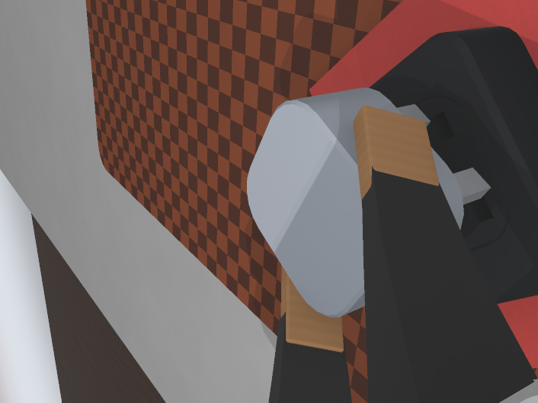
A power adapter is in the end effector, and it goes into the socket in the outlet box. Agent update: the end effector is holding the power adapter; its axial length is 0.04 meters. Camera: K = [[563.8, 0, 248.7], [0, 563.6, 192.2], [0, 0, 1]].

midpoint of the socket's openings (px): x=434, y=180
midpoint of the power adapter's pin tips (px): x=428, y=174
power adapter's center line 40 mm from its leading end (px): x=305, y=211
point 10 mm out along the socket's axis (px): x=408, y=188
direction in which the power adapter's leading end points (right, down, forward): [0.83, -0.22, 0.51]
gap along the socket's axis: 3.7 mm
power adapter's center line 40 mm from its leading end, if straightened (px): x=306, y=210
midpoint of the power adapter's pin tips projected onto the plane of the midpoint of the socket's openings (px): x=437, y=171
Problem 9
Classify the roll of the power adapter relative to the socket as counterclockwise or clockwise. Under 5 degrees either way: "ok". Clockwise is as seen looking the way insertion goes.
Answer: counterclockwise
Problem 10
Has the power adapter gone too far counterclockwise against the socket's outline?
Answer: Yes
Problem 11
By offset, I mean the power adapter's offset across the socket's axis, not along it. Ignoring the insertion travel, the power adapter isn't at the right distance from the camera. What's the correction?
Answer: Move it farther from the camera.
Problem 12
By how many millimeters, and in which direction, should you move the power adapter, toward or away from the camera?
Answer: 2.0 mm away from the camera
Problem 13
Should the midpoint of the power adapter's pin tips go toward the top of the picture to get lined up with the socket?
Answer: no
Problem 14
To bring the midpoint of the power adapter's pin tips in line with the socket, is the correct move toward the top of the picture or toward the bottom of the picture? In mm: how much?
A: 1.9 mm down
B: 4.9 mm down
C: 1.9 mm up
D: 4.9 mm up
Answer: A
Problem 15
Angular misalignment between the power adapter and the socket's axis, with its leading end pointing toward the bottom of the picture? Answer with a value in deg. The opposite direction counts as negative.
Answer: 0
